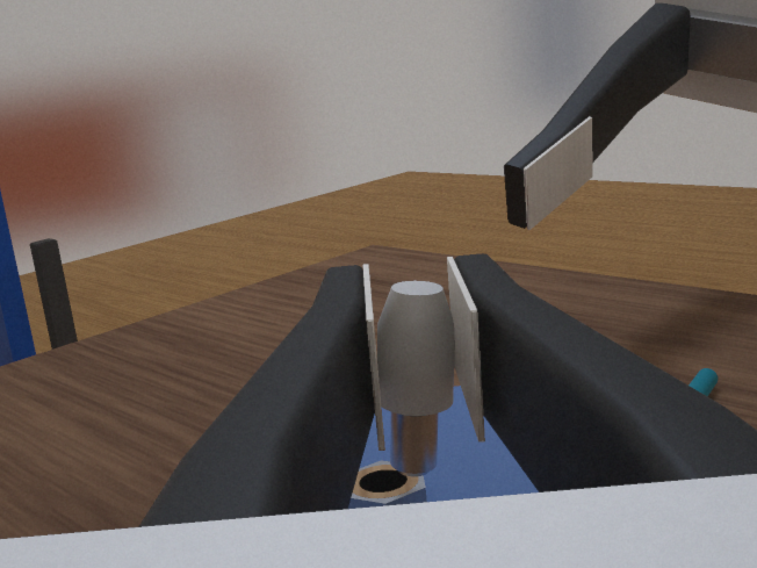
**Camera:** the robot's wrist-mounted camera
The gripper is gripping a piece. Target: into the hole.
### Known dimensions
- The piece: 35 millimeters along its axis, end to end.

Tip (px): [413, 469]
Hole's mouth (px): [383, 481]
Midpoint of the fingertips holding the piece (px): [411, 315]
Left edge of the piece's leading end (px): [397, 469]
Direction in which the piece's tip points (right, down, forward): [0.00, 0.96, 0.29]
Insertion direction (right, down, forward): [0.11, 0.96, 0.27]
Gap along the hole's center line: 4.9 mm
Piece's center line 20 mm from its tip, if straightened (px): [402, 369]

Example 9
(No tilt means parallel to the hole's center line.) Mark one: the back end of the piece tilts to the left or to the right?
right

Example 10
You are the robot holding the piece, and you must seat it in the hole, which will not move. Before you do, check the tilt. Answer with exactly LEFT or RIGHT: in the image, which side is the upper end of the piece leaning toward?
RIGHT

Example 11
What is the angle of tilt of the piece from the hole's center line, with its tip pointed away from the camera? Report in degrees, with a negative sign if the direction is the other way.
1

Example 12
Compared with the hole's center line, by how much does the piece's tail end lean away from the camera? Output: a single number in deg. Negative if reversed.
-1

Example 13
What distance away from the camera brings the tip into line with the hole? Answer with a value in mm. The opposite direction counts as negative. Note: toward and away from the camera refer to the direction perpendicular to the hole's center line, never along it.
6.2

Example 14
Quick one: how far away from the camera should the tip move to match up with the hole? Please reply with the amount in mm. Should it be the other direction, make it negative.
6.2
